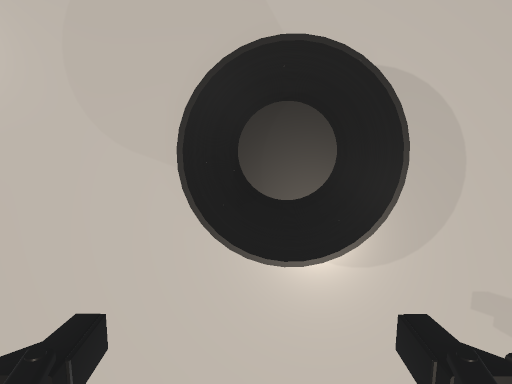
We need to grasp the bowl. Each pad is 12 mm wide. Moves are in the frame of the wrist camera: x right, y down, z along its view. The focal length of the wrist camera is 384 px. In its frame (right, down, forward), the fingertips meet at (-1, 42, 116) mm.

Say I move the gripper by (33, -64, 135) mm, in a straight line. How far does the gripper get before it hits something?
About 129 mm
